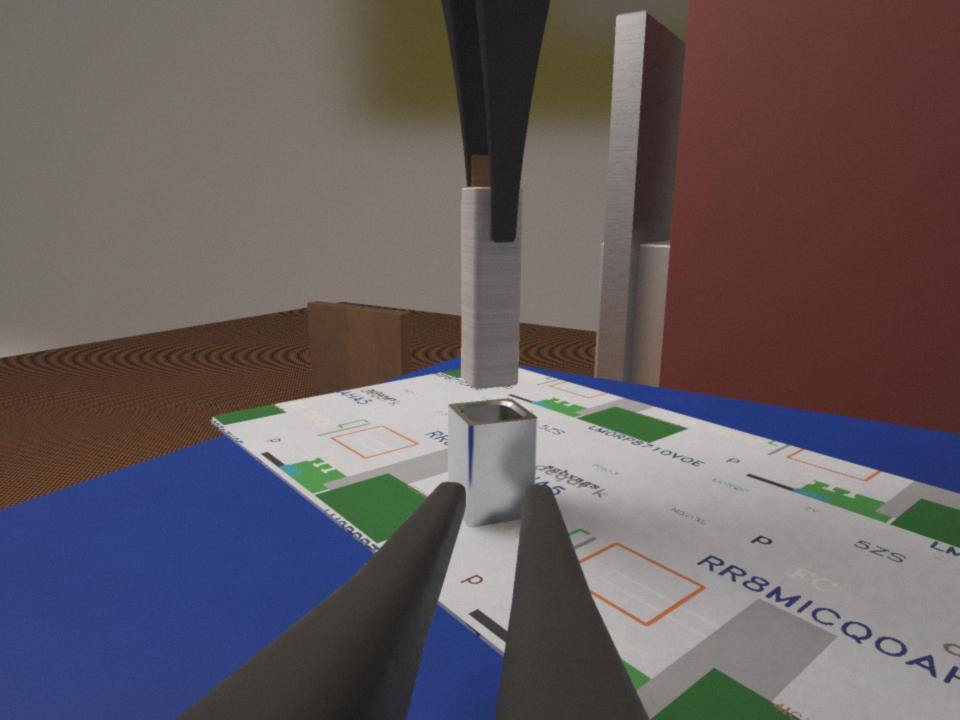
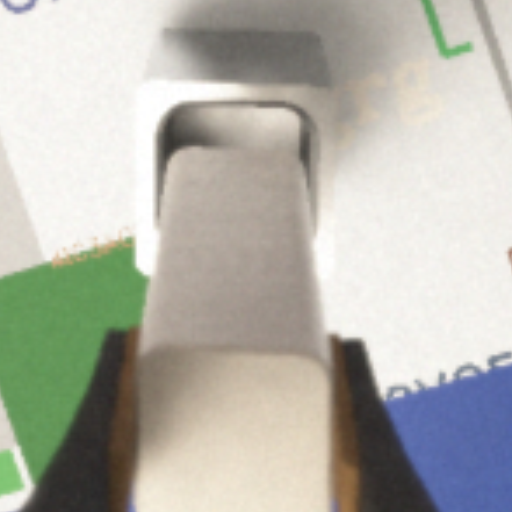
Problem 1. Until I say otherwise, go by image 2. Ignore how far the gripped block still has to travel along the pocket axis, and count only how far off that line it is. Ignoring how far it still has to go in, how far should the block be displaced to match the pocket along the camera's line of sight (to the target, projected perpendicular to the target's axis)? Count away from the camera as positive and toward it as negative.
-1.1 mm
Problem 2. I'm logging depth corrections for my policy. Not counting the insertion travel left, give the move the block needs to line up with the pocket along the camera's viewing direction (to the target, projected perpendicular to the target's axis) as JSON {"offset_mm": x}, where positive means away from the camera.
{"offset_mm": -1.1}
